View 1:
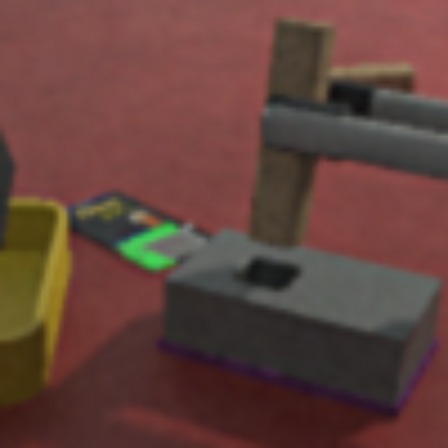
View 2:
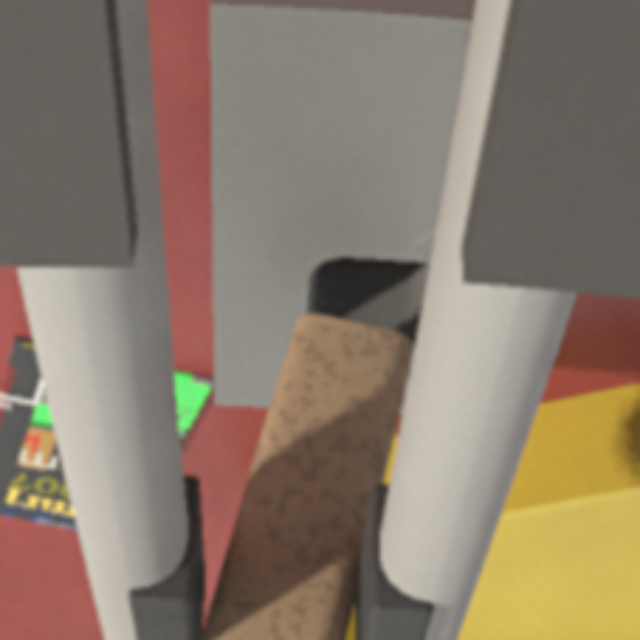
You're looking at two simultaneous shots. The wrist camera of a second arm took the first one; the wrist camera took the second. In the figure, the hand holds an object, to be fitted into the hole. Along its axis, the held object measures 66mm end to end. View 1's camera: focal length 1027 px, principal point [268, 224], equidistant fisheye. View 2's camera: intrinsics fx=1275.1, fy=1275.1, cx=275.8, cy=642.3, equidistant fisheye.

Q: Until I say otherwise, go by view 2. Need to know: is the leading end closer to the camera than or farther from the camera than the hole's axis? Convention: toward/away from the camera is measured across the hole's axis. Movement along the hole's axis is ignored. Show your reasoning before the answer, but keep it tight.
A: View 2: leading end at [352, 356], hole at [378, 305]
View 1: leading end at [276, 240], hole at [267, 272]
Let g be the gap along the axis, d the offset away from view 2's camera, and s the offset to the right in view 2
s ≈ -3.4 mm
In view 2 it looks 6.6 mm out along the axis: 0.77 g + 0.64 d + 0.01 s = 6.6
In view 1 it looks 2.3 mm across the axis (right is positive): -0.95 d - 0.3 s = 2.3
Solving: g = 9.7 mm, d = -1.3 mm
So: closer
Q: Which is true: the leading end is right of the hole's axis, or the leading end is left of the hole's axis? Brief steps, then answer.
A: Leading end at [352, 356], hole at [378, 305]
Gap along the axis ≈ 9.7 mm
Pushed straight in, it lands at [352, 299]
Its miss has a component of 25.7 px left
Scale that way ≈ 7.49 px/mm
Offset = 25.7 / 7.49 = 3.4 mm
So: left
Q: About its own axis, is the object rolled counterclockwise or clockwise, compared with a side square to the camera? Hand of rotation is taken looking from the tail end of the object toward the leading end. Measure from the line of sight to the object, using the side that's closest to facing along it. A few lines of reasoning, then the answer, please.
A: Across its leading end, its midline runs from [297, 345] to [406, 368]
Square to the camera, that would run from [298, 342] to [405, 371]
So it's rolled about 5° counterclockwise
So: counterclockwise
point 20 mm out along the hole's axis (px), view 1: [270, 212]
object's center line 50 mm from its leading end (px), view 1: [299, 75]
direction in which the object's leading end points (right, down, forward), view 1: [-0.13, 0.96, 0.25]
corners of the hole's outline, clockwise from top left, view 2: [317, 259], [451, 268], [433, 348], [310, 340]
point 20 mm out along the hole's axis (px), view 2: [378, 428]
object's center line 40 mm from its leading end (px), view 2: [278, 628]
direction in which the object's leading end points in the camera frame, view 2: [0.24, -0.88, 0.41]
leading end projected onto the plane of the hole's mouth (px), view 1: [274, 268]
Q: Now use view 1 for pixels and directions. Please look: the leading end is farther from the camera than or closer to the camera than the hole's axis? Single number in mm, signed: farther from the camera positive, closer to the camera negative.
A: +2.9
